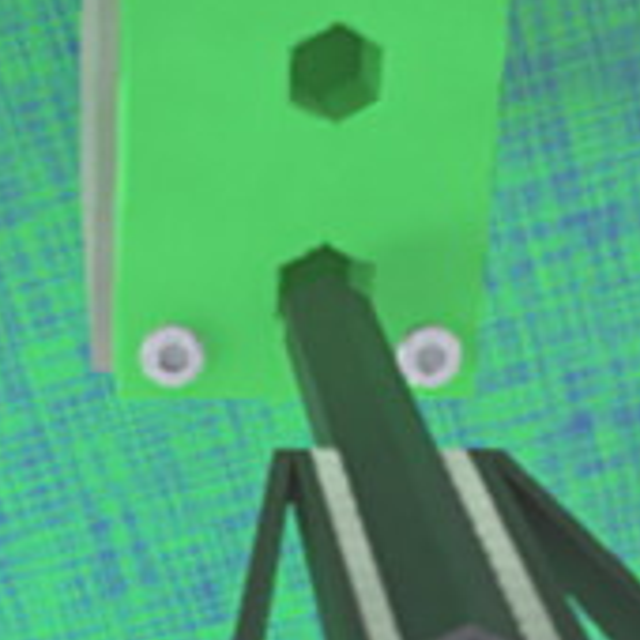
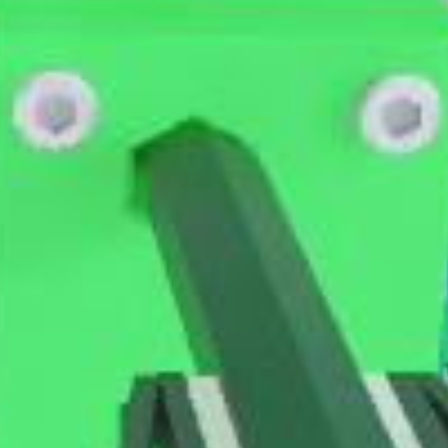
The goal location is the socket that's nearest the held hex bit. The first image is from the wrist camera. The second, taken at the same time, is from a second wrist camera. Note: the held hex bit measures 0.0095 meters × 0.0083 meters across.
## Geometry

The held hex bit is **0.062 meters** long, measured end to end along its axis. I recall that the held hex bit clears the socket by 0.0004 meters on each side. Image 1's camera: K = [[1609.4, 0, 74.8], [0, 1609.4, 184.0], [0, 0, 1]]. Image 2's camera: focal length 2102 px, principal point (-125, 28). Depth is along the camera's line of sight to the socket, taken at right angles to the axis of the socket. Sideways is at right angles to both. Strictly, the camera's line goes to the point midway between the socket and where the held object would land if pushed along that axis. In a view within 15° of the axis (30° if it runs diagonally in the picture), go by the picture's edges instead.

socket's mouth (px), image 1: (324, 293)
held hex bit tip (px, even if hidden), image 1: (324, 316)
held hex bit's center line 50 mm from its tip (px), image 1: (429, 593)
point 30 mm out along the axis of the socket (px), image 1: (383, 419)
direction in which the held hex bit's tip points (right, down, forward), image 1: [0.00, -0.31, 0.95]
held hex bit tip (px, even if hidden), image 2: (202, 184)
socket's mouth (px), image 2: (190, 181)
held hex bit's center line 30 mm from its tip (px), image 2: (273, 367)
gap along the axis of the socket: 0.33 cm
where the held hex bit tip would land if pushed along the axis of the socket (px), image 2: (196, 166)
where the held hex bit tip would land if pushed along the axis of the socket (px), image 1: (319, 304)
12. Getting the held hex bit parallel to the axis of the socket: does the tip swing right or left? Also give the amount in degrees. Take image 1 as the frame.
left, 1.4°
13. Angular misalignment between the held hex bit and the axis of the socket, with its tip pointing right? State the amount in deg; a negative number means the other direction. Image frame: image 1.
1.4
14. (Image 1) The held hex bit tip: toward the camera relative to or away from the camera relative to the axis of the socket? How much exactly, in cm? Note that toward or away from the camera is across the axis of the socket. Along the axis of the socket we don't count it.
away, 0.09 cm
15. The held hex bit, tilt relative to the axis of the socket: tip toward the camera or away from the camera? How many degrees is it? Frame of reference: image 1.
toward, 1.0°
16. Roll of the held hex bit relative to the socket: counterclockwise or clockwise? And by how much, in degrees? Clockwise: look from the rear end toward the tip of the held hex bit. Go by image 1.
counterclockwise, 0.6°
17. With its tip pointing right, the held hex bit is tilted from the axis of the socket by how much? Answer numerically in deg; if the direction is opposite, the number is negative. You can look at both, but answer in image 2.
-1.3
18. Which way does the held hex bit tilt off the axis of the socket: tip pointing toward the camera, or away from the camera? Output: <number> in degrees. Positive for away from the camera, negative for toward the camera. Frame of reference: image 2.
1.2
